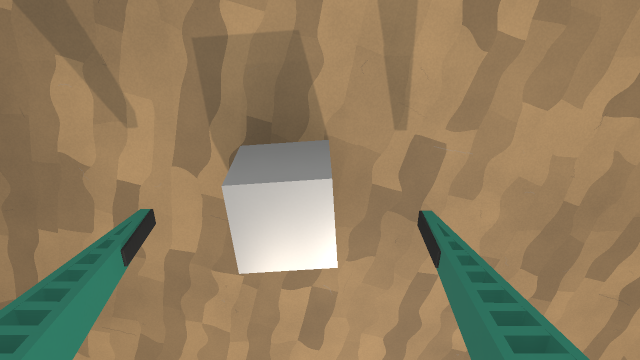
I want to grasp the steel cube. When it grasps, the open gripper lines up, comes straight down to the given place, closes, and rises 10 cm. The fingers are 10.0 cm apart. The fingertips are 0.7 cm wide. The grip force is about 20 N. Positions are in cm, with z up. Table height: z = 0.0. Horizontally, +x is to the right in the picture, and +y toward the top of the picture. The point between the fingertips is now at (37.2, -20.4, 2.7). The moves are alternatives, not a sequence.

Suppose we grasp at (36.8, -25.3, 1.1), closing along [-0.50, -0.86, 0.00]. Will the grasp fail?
Yes.

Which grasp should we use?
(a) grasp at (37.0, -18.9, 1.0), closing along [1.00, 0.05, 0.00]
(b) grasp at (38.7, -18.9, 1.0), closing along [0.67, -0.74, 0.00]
(a)

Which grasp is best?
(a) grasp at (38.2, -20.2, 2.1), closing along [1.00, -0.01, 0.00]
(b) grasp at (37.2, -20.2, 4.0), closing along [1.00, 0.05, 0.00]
(a)

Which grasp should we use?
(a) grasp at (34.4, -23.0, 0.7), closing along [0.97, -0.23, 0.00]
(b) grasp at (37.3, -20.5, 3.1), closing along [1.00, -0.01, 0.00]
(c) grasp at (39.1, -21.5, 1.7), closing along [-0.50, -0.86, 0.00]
(b)

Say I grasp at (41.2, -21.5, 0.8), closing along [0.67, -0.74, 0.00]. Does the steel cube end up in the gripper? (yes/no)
no

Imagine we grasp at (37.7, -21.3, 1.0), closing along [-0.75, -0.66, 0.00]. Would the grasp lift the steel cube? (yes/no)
no

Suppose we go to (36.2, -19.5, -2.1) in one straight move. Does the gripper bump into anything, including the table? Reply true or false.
true

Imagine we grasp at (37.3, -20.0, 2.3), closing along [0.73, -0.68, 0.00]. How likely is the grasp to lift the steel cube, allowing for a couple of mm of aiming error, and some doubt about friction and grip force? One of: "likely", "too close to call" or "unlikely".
too close to call
